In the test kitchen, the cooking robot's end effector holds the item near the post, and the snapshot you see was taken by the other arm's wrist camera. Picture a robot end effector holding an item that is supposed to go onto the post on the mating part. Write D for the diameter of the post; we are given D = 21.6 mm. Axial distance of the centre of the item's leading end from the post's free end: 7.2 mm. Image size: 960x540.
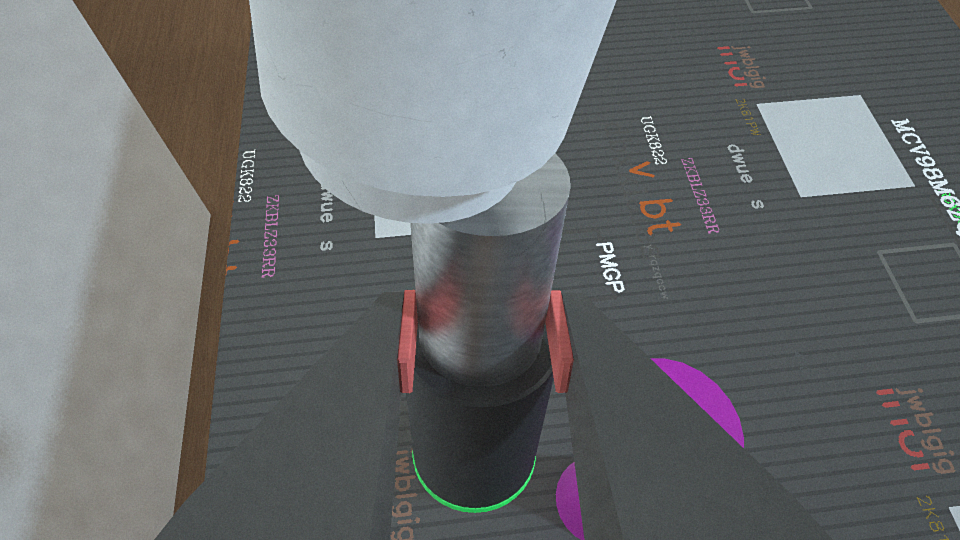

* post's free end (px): (488, 177)
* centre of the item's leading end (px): (413, 139)
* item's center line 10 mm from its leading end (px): (422, 69)
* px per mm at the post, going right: 7.5
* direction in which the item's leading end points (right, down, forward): [-0.18, 0.59, 0.79]
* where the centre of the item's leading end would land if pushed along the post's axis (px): (416, 185)
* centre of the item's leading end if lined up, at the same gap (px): (491, 132)
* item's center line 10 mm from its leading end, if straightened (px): (409, 64)
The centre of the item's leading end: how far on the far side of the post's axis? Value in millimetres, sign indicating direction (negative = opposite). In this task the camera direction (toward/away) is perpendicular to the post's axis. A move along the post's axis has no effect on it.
-1.5
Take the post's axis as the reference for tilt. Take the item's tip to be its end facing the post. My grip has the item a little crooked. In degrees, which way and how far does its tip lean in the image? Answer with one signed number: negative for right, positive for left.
8°
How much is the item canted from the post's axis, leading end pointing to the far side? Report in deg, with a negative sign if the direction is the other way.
5
